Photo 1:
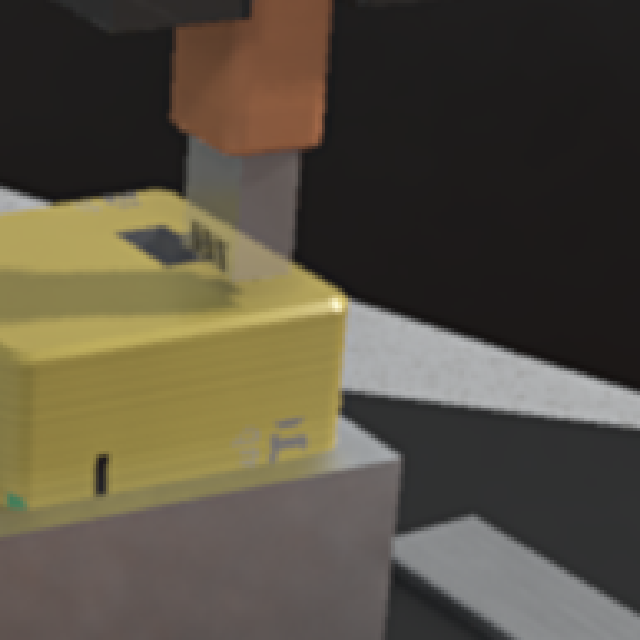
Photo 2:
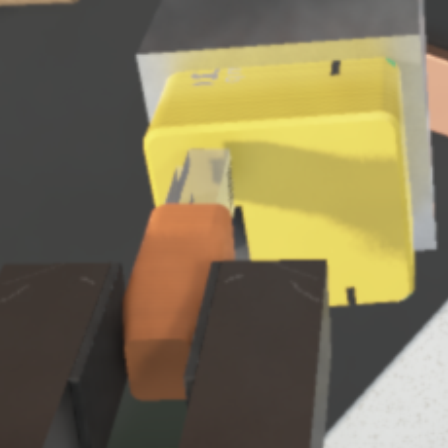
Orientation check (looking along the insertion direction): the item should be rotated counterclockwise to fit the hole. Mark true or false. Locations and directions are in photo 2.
True
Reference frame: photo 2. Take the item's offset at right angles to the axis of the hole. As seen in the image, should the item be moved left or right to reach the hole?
Right
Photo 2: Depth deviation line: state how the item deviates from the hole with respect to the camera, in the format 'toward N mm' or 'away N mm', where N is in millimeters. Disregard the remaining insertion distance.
toward 14 mm
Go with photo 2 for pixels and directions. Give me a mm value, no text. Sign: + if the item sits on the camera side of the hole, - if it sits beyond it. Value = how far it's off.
14
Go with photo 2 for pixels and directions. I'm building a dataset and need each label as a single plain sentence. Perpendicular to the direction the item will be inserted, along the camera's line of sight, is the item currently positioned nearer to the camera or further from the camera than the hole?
It is positioned nearer to the camera.
